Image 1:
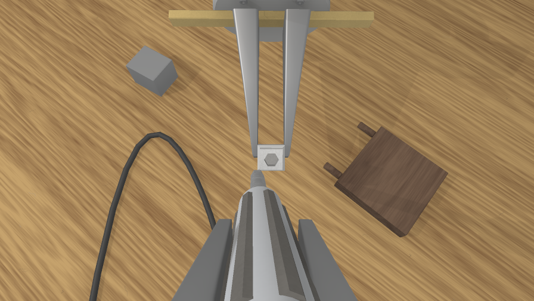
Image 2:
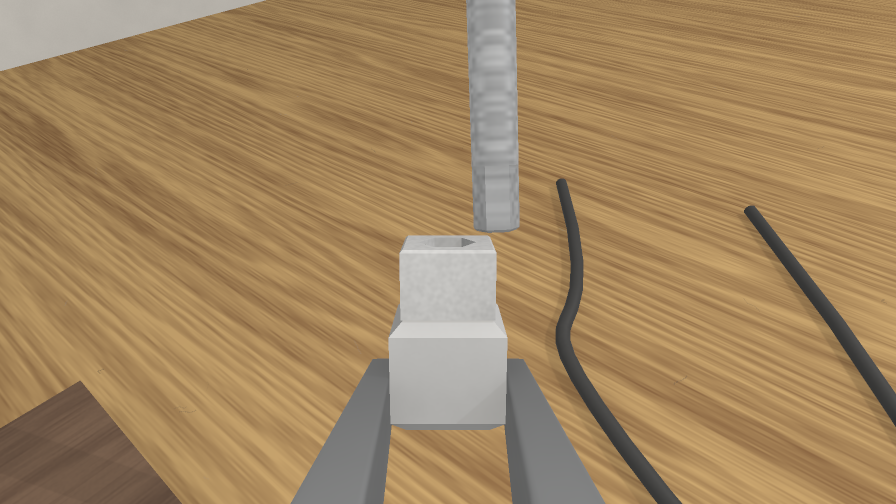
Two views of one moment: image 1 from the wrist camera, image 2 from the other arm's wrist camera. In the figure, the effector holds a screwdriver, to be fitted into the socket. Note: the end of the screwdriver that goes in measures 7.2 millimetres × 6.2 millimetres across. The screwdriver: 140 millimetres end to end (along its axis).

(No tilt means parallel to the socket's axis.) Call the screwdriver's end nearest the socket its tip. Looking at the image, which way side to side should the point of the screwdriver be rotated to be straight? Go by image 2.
Left
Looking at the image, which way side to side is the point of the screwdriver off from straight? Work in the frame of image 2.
Right
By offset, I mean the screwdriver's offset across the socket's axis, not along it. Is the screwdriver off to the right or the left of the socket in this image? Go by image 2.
The right
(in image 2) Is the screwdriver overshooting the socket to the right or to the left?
right
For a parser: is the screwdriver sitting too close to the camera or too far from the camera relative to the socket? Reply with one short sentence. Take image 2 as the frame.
It is too far from the camera.
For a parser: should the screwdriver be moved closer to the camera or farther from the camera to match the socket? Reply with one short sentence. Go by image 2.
It should be moved closer to the camera.
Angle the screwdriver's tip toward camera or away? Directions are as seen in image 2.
away
